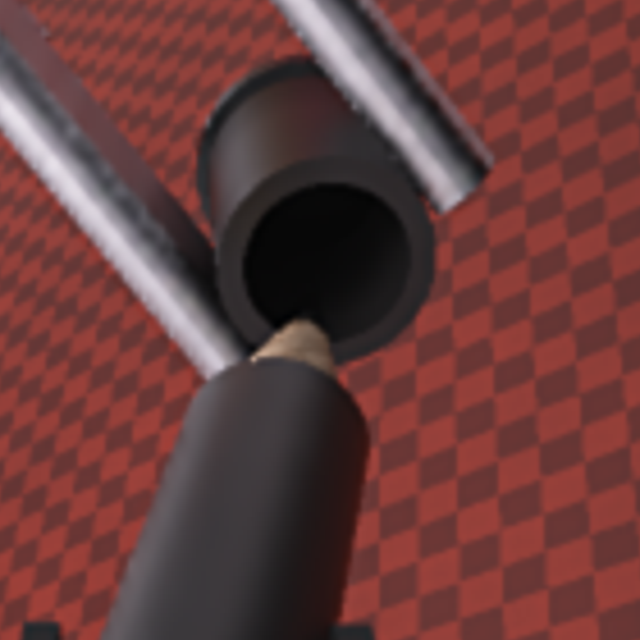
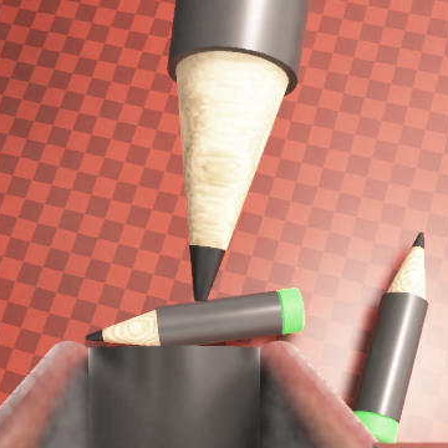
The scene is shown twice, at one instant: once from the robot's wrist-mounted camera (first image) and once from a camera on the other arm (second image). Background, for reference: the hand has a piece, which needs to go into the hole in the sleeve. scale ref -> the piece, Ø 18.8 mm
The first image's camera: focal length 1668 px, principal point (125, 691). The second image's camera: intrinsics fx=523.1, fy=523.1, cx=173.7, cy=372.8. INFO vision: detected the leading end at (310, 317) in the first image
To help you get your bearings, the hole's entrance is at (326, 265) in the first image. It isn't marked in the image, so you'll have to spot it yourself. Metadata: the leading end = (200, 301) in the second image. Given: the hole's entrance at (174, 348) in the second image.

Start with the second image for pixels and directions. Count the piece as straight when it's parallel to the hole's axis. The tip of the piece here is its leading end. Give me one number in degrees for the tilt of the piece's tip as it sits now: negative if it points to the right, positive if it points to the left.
+8°

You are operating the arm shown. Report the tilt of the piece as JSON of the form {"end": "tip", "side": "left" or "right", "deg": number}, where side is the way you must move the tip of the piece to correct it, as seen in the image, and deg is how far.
{"end": "tip", "side": "right", "deg": 8}

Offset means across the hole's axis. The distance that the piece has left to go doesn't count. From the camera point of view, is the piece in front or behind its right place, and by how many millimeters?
Behind, 1.0 mm

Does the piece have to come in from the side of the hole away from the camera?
Yes

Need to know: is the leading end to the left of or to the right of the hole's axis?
Right

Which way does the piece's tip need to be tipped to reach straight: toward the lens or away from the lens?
Toward the lens, by 8°.
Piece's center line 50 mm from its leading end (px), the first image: (250, 533)
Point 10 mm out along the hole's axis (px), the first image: (334, 299)
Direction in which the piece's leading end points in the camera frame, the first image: [0.20, -0.57, 0.80]
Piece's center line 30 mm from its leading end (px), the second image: (229, 94)
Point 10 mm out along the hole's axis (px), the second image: (174, 282)
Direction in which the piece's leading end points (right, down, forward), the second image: [-0.13, 0.98, 0.15]
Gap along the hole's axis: 7.3 mm
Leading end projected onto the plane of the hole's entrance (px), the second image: (200, 348)
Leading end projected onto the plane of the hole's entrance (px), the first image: (305, 292)
